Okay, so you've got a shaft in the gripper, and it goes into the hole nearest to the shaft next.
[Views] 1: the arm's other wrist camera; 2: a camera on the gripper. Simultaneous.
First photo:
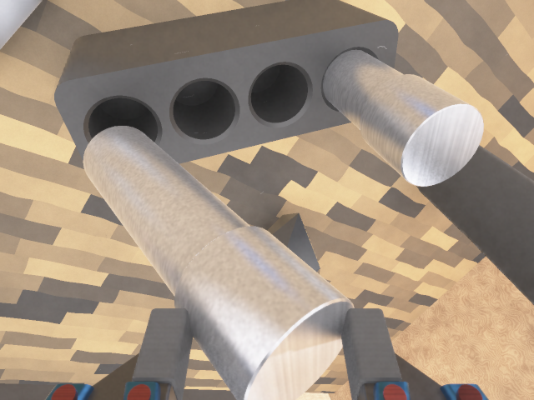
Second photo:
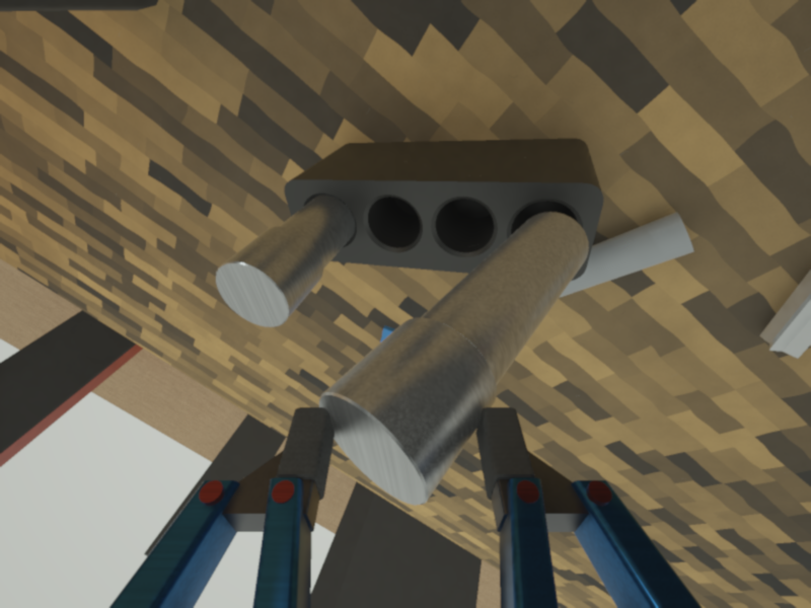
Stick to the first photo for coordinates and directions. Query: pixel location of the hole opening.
(124,130)
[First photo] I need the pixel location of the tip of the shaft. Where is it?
(118,157)
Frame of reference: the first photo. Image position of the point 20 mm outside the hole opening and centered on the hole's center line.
(124,150)
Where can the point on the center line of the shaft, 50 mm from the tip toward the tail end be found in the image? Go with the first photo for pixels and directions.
(167,210)
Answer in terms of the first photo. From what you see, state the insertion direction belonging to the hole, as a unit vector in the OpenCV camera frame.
[-0.29, -0.59, 0.75]
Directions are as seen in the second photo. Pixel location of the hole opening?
(543,232)
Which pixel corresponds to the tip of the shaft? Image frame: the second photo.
(553,243)
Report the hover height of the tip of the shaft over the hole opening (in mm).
17.7 mm
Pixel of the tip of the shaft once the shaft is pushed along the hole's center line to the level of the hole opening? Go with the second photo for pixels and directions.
(552,226)
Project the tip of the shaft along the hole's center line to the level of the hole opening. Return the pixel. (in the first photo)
(119,139)
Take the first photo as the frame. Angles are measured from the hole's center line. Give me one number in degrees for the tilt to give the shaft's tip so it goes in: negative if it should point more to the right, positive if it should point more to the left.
-20°
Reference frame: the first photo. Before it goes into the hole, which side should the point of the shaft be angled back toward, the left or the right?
It should be angled back toward the right.
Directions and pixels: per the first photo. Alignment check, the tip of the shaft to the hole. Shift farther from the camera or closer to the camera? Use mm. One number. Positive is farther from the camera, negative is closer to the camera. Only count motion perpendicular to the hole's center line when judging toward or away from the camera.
-4.7
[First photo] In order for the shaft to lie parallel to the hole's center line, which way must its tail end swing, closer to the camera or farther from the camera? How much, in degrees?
farther, 6°
